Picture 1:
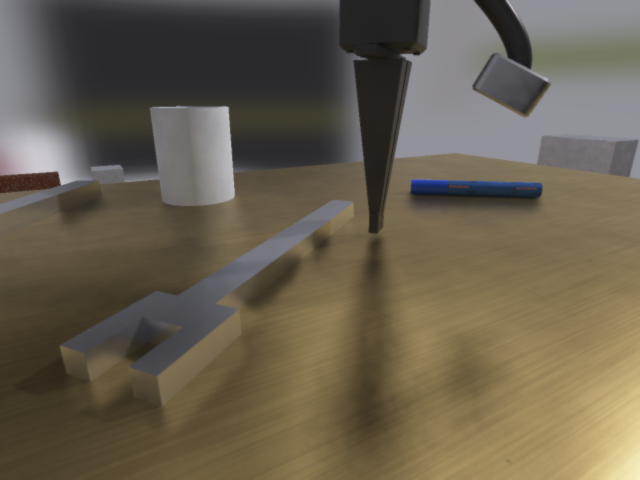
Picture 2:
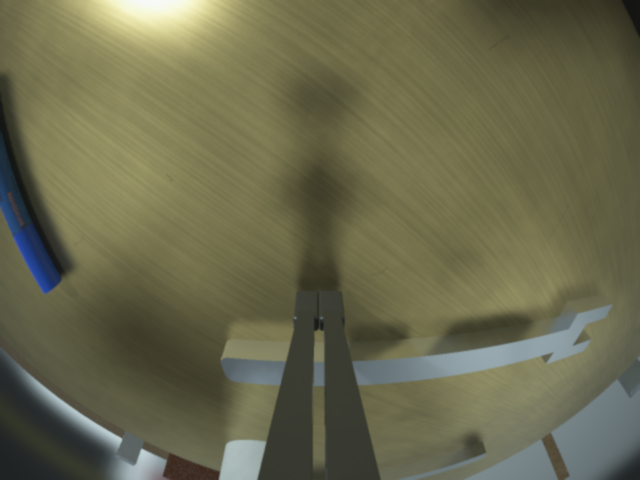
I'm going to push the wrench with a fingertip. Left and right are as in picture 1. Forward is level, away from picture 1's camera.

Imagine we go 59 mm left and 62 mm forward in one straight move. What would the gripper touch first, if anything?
The wrench
